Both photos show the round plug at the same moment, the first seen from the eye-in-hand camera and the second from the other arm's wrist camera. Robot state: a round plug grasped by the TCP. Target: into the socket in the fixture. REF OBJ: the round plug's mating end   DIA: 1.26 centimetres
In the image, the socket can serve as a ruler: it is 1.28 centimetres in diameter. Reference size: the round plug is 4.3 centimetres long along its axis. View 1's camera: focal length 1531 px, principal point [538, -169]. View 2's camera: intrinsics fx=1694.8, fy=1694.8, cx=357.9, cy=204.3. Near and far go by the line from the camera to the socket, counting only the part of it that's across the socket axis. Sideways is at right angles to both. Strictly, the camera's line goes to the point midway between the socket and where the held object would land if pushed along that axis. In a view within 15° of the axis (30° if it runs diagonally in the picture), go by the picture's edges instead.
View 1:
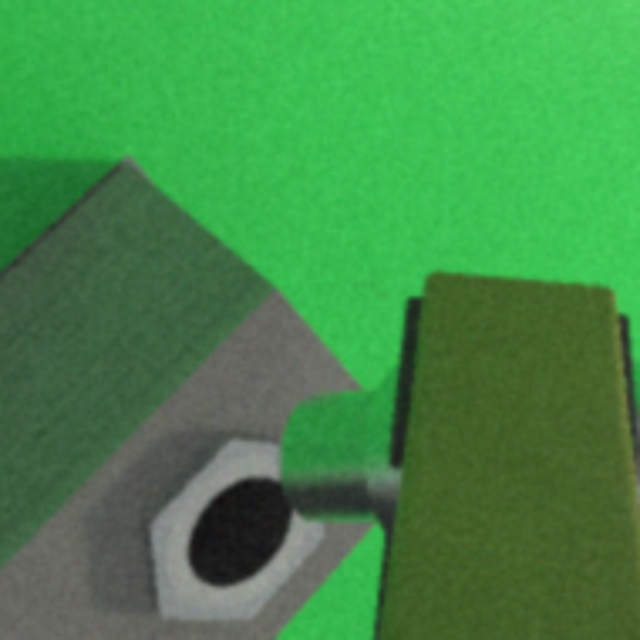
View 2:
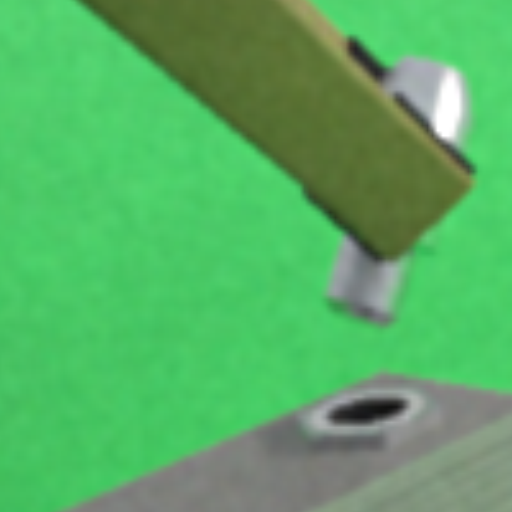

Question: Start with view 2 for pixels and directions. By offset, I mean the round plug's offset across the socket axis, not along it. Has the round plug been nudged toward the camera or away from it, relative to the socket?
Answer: Away from it

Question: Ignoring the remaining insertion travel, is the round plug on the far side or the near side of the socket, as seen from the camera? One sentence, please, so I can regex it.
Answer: It is on the far side.

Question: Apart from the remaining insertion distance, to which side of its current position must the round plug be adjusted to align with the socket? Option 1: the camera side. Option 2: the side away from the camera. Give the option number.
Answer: 1

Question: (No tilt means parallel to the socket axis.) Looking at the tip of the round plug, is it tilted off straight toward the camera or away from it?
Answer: Toward

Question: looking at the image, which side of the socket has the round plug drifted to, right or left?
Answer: right

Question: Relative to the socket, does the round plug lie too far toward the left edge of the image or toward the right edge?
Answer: It lies too far toward the right edge.

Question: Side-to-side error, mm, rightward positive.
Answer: 1 mm

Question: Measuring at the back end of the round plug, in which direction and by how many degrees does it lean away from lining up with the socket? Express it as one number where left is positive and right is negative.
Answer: -26°

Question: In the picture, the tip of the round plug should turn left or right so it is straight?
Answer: right
